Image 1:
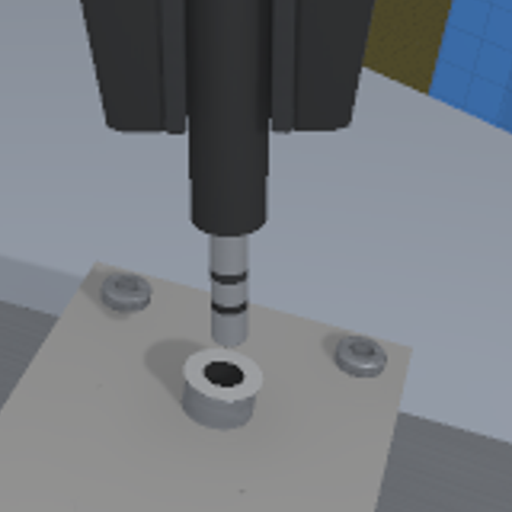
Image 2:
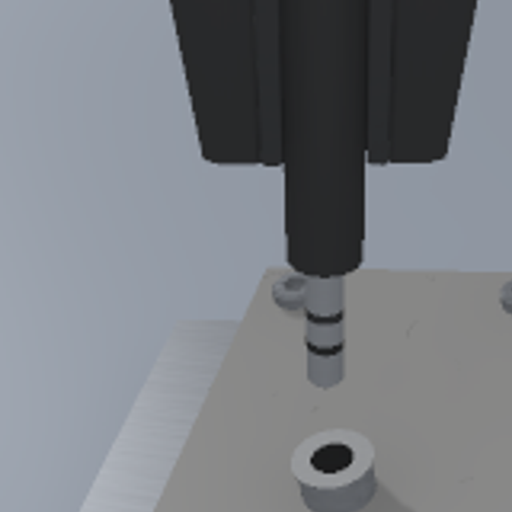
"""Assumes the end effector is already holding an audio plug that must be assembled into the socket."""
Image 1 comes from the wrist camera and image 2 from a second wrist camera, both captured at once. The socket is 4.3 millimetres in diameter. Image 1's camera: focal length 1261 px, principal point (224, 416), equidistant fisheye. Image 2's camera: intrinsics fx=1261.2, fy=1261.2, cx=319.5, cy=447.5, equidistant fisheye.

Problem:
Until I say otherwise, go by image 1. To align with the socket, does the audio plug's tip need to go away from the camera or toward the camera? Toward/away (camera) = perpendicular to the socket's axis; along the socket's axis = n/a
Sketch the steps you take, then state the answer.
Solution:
Image 1: bottom at (229, 339), socket at (223, 374)
Image 2: bottom at (325, 380), socket at (332, 458)
Let g be the gap along the axis, d the offset away from image 1's camera, and s the offset to the right in image 1
s ≈ -0.1 mm
In image 1 it looks 3.4 mm out along the axis: 0.79 g + 0.62 d = 3.4
In image 2 it looks 7.4 mm out along the axis: 0.73 g - 0.66 d + 0.17 s = 7.4
Solving: g = 7.0 mm, d = -3.5 mm
So: away
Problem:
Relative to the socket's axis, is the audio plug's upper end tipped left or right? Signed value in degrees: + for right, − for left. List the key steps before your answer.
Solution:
Bottom at (229, 339)
30 mm back along its center line: (228, 53)
If it were straight, that would be at (284, 54)
The difference has a component of 54.9 px left
At about 12.14 px/mm, that's 54.9 / 12.14 = 4.5 mm
Its upper end leans asin(4.5 / 30) = 9° that way, so its bottom points right
So: -9
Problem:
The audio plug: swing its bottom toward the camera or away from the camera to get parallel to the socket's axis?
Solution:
toward
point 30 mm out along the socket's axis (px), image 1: (274, 110)
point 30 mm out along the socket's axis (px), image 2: (275, 195)
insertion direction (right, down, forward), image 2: [0.16, 0.72, 0.67]
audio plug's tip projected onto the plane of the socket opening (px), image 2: (336, 433)
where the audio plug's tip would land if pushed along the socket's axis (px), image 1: (218, 395)
